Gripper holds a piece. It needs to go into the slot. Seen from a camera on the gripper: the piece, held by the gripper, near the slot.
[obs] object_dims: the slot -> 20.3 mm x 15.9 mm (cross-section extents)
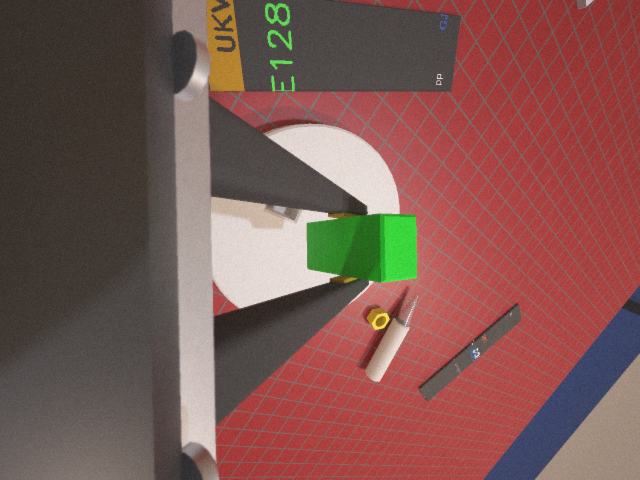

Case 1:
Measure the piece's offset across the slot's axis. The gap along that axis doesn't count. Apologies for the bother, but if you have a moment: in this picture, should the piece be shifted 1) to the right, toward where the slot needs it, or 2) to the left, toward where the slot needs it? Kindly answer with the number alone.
2

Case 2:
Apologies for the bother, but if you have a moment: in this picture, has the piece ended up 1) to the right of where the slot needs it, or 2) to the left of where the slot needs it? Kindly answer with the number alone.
1

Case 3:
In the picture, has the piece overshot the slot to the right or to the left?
It has overshot to the right.

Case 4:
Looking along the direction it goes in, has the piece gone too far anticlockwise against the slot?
Yes

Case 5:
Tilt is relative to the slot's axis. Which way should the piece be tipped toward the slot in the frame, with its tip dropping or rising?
rising

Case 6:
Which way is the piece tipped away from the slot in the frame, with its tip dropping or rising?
dropping

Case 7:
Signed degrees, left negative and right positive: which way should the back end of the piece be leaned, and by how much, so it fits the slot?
-10°

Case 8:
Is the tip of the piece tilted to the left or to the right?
The tip is tilted to the left.

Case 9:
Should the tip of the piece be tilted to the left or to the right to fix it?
The tip should be tilted to the right.

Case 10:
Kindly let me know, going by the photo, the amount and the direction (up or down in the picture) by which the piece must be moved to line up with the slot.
Up, 13.4 mm
